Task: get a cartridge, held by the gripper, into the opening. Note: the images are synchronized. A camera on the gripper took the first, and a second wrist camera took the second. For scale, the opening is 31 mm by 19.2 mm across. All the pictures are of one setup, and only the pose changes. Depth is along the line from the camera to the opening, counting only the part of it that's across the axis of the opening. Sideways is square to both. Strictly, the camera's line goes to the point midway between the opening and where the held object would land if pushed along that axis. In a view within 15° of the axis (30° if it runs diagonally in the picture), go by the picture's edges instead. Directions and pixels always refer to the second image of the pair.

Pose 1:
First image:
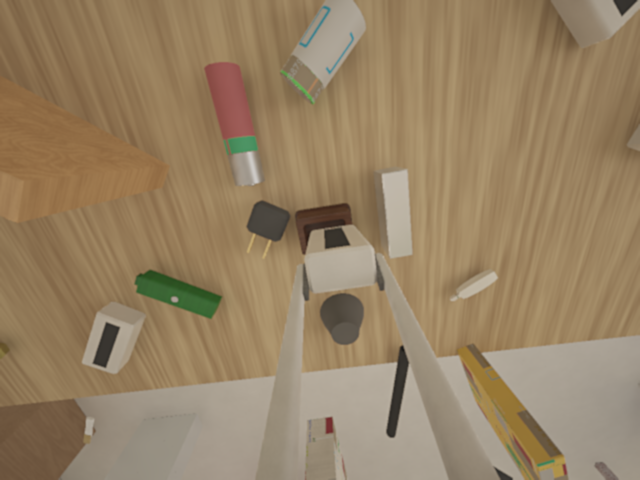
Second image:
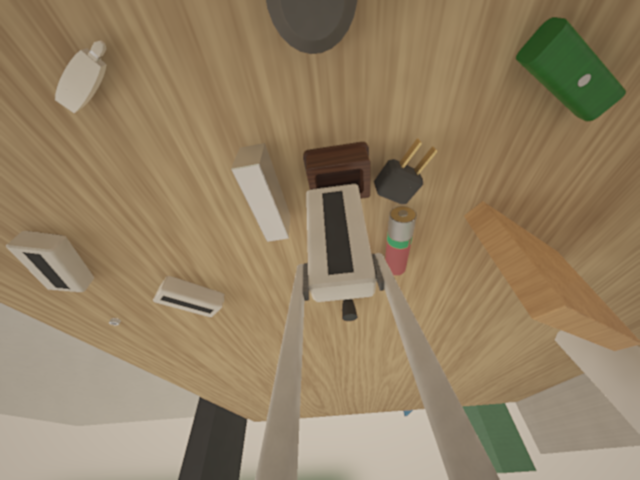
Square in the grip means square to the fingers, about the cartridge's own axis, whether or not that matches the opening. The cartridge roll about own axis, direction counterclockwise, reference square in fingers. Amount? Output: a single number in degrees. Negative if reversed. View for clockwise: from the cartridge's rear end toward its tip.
-0.1

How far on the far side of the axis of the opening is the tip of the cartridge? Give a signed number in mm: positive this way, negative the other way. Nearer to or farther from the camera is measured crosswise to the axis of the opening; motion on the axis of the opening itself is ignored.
-1.0
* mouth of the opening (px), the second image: (339, 184)
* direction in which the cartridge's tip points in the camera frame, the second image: [-0.06, -0.82, 0.57]

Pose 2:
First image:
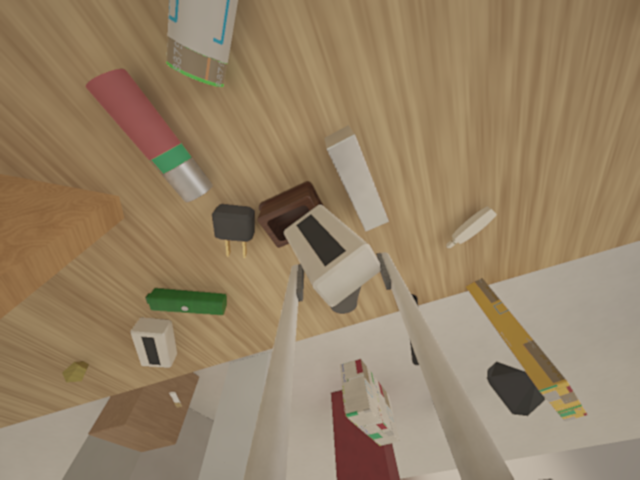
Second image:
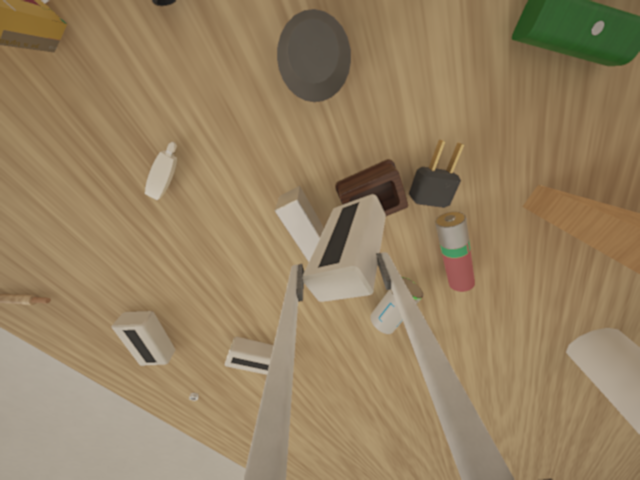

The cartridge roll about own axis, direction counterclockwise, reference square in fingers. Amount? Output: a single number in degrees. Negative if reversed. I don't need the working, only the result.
22.7
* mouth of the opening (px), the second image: (374, 201)
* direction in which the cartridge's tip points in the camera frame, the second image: [0.27, -0.64, 0.72]

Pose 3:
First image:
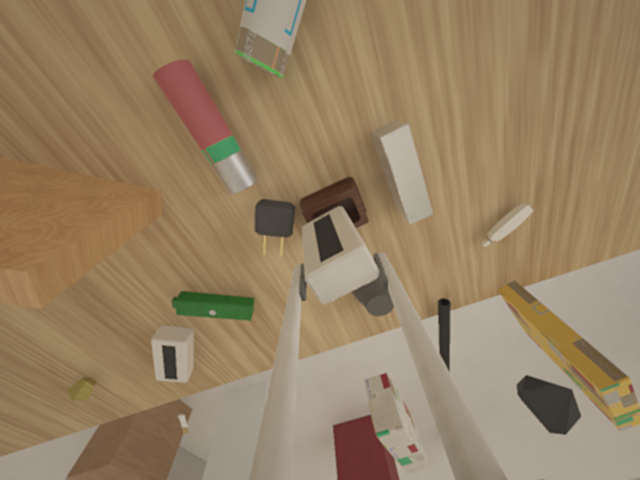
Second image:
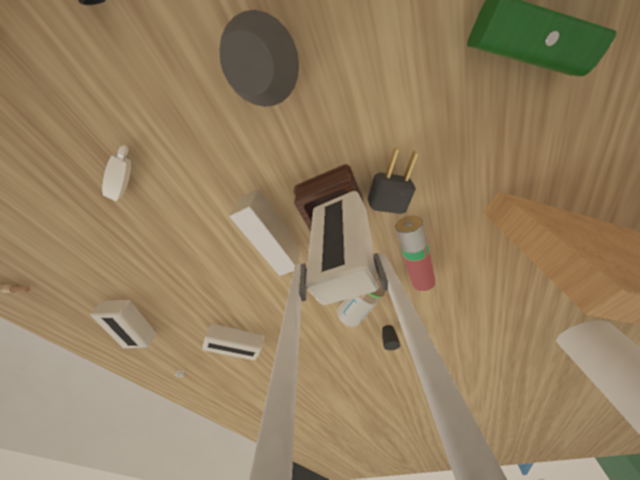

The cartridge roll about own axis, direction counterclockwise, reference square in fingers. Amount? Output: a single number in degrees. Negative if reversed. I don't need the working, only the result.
19.9

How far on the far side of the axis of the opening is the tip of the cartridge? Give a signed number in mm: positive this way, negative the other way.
-2.8
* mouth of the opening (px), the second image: (329, 208)
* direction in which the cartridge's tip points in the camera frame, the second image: [0.03, -0.68, 0.73]

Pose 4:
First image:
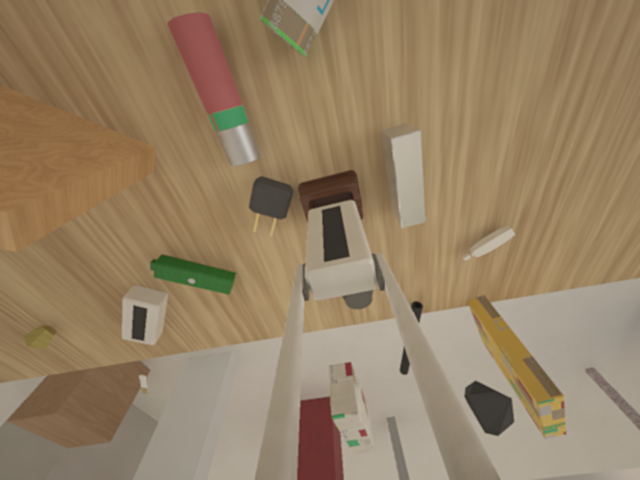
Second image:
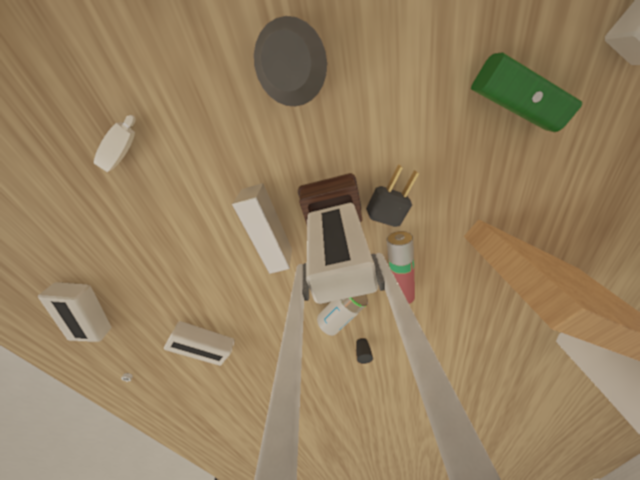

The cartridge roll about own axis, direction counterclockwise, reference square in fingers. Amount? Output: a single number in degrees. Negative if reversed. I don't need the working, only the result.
5.5

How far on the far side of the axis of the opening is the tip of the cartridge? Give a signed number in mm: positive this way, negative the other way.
-0.1
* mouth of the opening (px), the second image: (331, 211)
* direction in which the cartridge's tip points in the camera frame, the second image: [-0.05, -0.56, 0.83]
